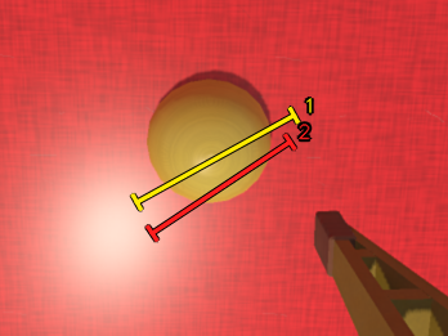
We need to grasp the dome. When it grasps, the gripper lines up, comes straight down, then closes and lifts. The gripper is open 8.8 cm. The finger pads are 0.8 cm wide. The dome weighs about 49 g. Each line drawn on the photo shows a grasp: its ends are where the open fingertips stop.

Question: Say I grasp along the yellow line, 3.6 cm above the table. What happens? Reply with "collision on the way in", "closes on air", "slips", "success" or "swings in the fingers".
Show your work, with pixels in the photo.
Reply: Open fingertips: (136, 202) and (294, 115)
Way in: clear.
Between the pads: nothing. They close 0.2 cm short of it.
Answer: closes on air
